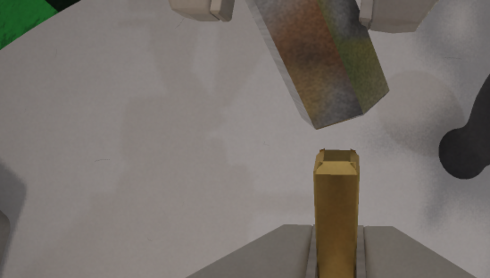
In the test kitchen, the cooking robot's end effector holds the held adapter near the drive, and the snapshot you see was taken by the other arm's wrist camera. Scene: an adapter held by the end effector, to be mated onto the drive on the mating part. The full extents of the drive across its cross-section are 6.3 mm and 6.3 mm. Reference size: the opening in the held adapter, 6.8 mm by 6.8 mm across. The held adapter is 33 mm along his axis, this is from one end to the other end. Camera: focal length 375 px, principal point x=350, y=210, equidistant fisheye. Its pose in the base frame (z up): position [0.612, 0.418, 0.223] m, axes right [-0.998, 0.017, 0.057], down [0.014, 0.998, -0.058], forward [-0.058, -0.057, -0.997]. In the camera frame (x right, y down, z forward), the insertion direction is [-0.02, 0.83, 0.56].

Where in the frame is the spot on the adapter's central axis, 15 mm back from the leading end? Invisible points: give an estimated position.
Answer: x=302, y=7
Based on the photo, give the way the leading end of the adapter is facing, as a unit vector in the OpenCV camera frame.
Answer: [0.36, 0.75, 0.56]
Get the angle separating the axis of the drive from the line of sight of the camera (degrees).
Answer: 64°
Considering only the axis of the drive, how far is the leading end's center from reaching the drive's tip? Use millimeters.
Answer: 6.3 mm
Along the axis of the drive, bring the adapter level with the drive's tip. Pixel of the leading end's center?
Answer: x=344, y=145
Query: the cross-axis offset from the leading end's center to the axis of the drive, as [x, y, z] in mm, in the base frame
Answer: [1.1, 2.0, 2.5]
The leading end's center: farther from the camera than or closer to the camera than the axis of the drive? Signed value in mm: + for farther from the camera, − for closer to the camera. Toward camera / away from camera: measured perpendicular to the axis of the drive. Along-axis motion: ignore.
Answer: 3.3
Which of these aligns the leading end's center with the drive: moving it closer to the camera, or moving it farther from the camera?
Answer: closer
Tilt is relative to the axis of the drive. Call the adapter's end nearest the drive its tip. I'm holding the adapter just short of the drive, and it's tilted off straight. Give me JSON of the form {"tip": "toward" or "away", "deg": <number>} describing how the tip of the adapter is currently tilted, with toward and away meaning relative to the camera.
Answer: {"tip": "away", "deg": 2}
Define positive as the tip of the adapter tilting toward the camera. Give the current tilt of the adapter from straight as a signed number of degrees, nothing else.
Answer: -2
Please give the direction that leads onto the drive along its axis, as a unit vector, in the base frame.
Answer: [0.00, 0.79, -0.61]
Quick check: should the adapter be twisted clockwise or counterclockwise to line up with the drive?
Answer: clockwise
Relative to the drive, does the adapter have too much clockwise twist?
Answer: No.
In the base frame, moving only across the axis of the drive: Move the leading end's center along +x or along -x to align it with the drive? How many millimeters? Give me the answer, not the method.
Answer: +x, 1.1 mm
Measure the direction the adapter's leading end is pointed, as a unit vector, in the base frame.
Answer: [-0.38, 0.72, -0.58]
